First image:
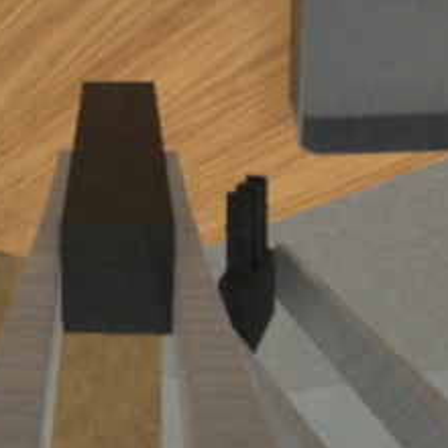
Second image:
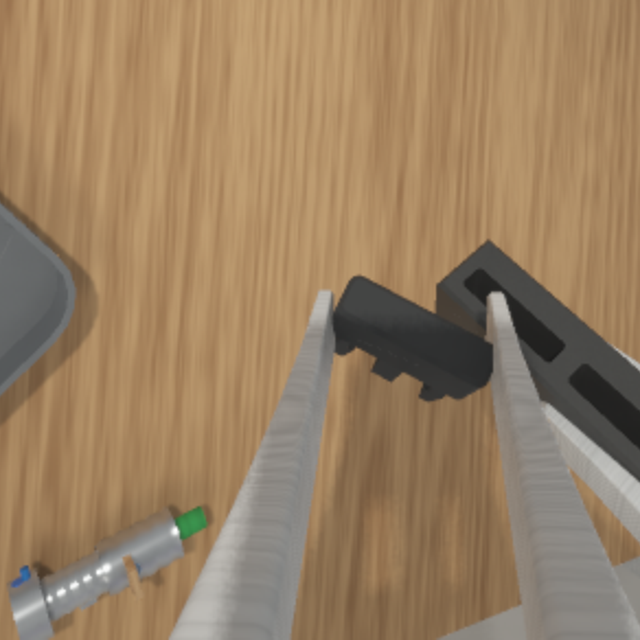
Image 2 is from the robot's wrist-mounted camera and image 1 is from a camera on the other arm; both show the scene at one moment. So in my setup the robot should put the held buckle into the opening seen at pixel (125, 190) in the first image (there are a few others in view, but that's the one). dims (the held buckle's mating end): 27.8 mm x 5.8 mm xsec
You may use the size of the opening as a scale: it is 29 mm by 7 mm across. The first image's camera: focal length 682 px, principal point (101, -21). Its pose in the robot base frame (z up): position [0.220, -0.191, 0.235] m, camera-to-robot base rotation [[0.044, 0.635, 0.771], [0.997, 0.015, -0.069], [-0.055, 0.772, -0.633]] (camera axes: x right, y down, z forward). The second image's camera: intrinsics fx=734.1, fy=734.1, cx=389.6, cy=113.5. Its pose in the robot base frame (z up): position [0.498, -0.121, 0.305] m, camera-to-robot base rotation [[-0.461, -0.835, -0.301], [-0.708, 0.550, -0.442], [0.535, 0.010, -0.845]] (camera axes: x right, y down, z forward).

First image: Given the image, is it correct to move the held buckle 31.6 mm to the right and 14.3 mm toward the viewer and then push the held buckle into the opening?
Not yet. That move goes the wrong way. Swing the held buckle's back end 15 deg away from the viewer, pivoting on its leading end. Twist it 23 deg clockwise, as seen from its back end. Move the held buckle 31.6 mm to the left and 14.3 mm toward the viewer. Then push it straight in.
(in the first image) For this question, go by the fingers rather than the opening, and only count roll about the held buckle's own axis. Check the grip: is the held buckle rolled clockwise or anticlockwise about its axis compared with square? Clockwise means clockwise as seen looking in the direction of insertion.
clockwise
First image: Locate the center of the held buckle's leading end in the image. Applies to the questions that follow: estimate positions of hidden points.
(248, 184)
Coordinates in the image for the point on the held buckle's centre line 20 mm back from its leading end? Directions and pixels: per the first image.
(248, 260)
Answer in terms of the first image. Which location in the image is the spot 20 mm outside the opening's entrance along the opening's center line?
(125, 261)
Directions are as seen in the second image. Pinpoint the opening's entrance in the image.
(512, 313)
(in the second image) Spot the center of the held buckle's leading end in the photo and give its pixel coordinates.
(386, 365)
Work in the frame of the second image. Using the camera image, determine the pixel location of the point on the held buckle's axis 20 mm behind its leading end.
(401, 348)
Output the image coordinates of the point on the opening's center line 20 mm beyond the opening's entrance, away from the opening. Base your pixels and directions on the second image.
(522, 275)
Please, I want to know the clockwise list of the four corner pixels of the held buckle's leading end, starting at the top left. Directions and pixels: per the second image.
(344, 329), (438, 379), (428, 403), (332, 351)
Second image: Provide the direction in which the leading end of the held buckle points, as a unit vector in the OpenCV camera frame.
[-0.17, 0.48, 0.86]
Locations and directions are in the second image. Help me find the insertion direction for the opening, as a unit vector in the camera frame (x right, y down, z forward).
[0.02, 0.64, 0.77]
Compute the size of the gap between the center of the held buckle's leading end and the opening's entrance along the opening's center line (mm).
3.4
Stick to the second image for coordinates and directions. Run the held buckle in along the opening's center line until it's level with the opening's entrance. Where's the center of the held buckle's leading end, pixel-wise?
(386, 371)
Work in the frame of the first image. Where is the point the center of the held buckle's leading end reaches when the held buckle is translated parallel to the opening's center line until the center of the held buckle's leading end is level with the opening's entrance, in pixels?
(248, 172)
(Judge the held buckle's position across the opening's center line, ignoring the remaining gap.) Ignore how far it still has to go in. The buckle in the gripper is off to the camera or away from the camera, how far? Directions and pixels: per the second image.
To the camera, 19.2 mm.
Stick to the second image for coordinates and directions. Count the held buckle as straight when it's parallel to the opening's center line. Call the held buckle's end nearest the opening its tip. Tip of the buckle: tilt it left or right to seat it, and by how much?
Right by 12°
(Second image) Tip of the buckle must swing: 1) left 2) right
2
